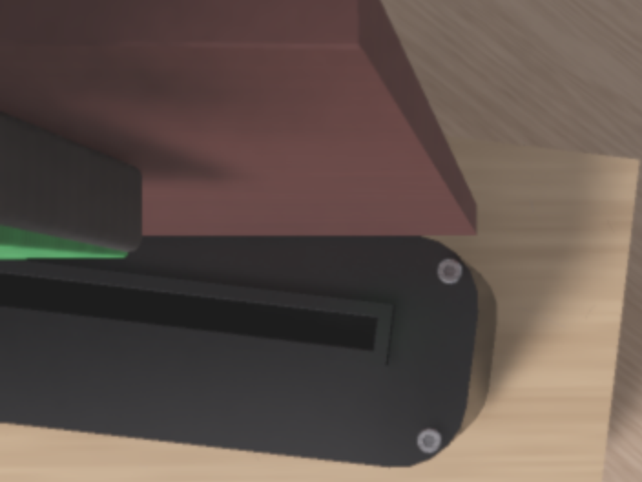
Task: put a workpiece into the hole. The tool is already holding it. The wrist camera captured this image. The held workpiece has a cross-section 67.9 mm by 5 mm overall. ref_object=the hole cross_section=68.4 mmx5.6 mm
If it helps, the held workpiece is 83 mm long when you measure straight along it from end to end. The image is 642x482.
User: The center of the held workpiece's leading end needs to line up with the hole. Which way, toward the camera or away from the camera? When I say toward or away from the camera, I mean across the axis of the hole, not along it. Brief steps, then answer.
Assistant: Leading end at (268, 220), hole at (169, 309)
Gap along the axis ≈ 2.4 mm
Pushed straight in, it lands at (274, 222)
Its miss has a component of 82.4 px toward the camera
Scale that way ≈ 6.05 px/mm
Offset = 82.4 / 6.05 = 13.6 mm
Answer: Away
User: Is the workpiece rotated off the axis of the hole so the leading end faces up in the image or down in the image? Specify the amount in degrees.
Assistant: 0°
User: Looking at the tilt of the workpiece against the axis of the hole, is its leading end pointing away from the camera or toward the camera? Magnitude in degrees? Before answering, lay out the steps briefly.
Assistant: Leading end at (268, 220)
50 mm back along its center line: (86, 144)
If it were straight, that would be at (71, 137)
The difference has a component of 16.2 px toward the camera
At about 10.39 px/mm, that's 16.2 / 10.39 = 1.6 mm
Its tail end leans asin(1.6 / 50) = 2° that way, so its leading end points away from the camera
Answer: 2° away
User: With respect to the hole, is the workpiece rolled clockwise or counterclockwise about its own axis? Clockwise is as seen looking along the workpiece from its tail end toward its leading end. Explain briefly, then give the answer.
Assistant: Across its leading end, its midline runs from (268, 204) to (269, 235)
Matched to the hole, that would run from (270, 205) to (267, 235)
So it's rolled about 7° counterclockwise
Answer: Counterclockwise
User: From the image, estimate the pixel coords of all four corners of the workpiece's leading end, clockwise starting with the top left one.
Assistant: (54, 204), (477, 205), (477, 235), (54, 235)
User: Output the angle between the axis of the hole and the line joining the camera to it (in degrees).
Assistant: 27
